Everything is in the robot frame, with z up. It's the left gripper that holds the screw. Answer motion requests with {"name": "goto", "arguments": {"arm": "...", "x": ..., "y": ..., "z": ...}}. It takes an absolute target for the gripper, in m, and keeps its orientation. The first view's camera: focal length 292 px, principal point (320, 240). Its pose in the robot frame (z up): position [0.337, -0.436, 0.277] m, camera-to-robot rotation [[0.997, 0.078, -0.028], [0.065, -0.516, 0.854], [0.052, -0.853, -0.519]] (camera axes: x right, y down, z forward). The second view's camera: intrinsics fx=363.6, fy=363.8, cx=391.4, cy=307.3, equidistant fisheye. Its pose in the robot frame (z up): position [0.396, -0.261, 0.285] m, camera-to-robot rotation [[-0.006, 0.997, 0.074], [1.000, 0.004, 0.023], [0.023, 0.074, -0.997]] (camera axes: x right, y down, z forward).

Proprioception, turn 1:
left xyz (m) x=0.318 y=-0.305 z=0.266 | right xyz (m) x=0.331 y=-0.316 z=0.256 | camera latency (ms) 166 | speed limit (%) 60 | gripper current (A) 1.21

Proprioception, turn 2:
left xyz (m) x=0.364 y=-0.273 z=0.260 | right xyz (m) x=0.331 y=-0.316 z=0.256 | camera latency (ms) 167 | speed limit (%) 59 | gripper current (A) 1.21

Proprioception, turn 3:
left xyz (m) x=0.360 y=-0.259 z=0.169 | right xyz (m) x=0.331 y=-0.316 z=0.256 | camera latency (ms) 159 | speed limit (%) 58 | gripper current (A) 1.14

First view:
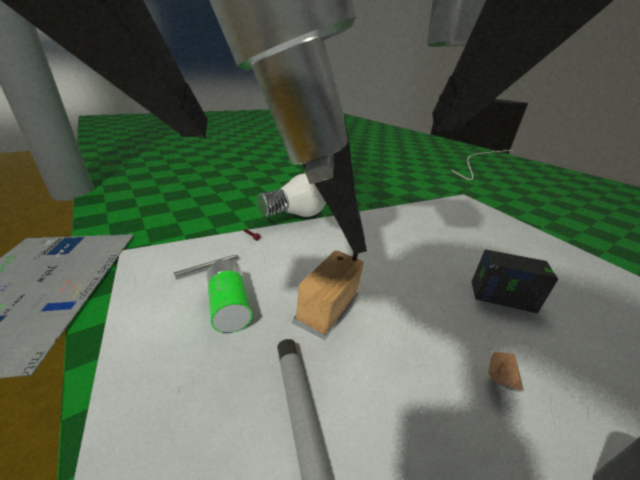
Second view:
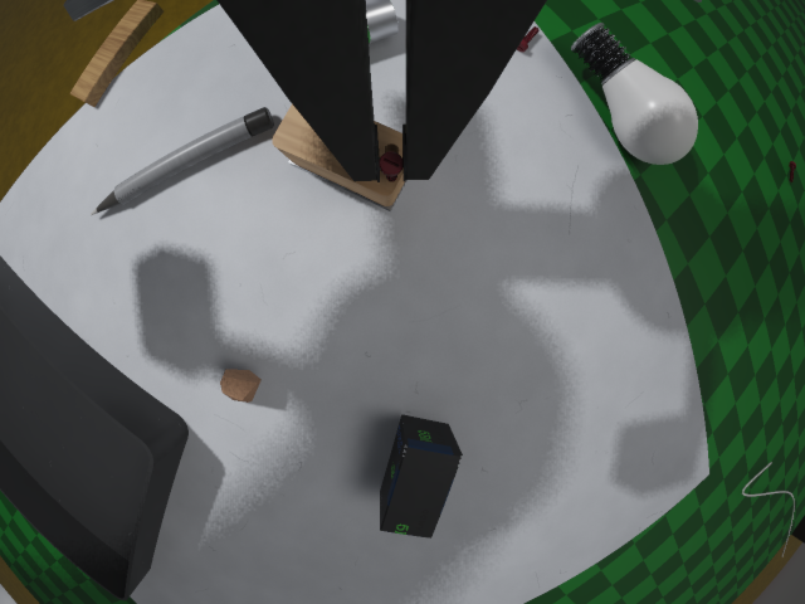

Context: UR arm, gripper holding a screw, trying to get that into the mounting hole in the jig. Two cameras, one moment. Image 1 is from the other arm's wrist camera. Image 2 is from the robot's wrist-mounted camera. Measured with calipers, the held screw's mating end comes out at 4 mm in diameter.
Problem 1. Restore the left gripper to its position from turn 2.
{"name": "goto", "arguments": {"arm": "left", "x": 0.364, "y": -0.273, "z": 0.260}}
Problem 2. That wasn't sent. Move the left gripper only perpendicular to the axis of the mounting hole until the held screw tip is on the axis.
{"name": "goto", "arguments": {"arm": "left", "x": 0.350, "y": -0.259, "z": 0.170}}
